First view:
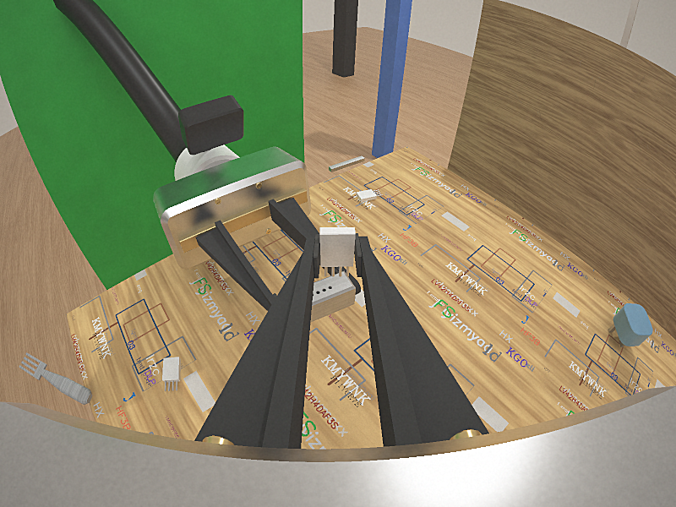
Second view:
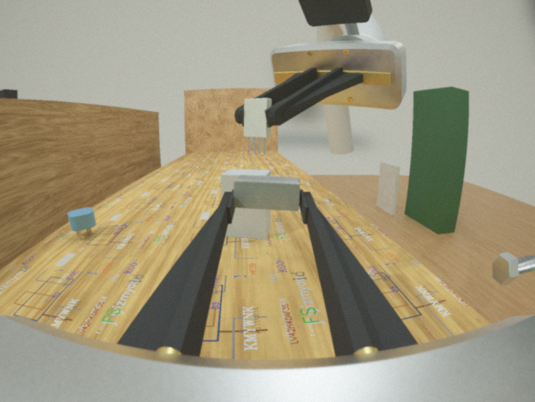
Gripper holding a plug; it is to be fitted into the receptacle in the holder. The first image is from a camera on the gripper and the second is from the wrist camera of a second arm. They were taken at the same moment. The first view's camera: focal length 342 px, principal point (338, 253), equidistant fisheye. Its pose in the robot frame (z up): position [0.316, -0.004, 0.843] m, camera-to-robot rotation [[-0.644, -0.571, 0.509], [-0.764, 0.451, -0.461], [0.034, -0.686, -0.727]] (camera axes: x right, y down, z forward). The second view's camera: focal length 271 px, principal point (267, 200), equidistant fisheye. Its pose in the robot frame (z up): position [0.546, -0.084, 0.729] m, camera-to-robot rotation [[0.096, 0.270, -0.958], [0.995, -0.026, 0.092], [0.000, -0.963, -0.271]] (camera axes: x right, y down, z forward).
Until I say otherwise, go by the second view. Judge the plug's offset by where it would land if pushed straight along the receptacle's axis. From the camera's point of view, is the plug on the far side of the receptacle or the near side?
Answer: The far side

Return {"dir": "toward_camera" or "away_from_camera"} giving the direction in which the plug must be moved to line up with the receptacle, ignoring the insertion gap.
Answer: {"dir": "toward_camera"}

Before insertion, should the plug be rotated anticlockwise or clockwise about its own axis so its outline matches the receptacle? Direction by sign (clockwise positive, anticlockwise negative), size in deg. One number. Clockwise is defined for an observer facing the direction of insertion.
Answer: -26

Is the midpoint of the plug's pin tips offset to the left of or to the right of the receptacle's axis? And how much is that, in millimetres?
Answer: 7 mm left
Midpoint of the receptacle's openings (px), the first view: (321, 291)
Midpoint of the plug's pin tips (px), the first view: (336, 275)
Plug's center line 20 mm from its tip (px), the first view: (337, 247)
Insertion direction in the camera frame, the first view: [-0.01, 0.68, 0.73]
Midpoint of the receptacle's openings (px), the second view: (268, 177)
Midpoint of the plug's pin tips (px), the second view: (256, 153)
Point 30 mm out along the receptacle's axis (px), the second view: (269, 122)
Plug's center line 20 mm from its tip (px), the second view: (257, 117)
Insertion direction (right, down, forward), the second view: [-0.02, 0.96, 0.28]
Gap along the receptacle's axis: 13 mm
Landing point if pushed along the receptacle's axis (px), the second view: (256, 175)
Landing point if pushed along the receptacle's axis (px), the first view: (336, 291)
